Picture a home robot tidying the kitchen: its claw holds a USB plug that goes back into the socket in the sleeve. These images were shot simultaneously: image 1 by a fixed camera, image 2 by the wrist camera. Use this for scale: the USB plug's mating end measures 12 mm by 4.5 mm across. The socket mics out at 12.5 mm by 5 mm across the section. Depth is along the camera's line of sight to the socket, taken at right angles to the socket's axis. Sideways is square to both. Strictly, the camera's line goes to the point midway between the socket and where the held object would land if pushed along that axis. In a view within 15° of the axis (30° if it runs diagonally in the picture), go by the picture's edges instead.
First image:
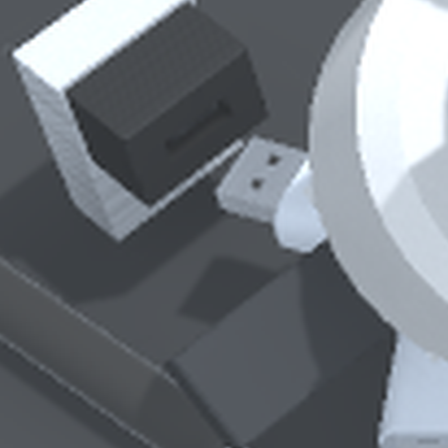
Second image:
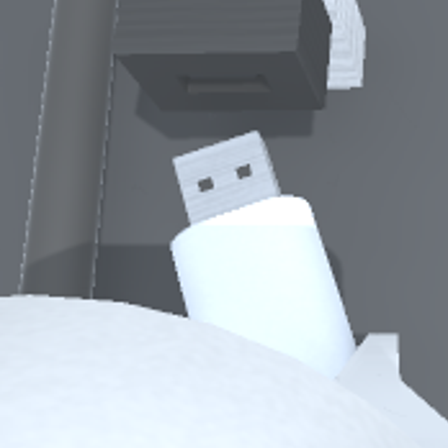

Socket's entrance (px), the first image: [199, 128]
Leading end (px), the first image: [236, 172]
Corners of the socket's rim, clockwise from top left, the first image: [164, 142], [226, 94], [233, 115], [171, 162]
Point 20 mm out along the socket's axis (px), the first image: [280, 193]
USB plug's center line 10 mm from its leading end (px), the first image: [292, 188]
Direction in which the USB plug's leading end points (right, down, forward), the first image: [-0.92, -0.26, 0.30]
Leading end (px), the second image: [219, 150]
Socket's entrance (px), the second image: [224, 83]
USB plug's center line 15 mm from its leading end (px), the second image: [247, 243]
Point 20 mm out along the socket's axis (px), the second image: [206, 215]
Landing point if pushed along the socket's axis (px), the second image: [227, 94]
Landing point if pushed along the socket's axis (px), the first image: [200, 143]

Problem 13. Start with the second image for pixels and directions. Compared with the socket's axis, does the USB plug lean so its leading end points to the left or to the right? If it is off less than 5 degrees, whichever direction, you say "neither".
Left

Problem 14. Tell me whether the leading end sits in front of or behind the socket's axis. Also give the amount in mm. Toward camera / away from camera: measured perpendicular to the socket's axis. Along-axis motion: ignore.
3.1 mm behind

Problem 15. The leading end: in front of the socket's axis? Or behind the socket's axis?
Behind

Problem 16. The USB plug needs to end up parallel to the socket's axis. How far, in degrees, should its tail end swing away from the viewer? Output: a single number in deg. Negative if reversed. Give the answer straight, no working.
+8.1

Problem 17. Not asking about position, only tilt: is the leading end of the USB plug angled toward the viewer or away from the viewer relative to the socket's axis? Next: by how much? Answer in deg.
8.1 degrees away
